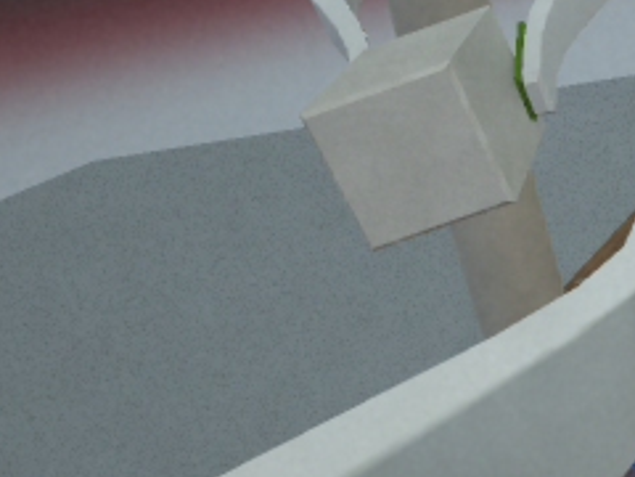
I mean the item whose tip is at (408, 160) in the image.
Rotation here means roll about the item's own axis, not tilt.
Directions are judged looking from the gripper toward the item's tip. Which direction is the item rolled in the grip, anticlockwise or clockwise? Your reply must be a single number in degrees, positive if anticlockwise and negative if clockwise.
-8
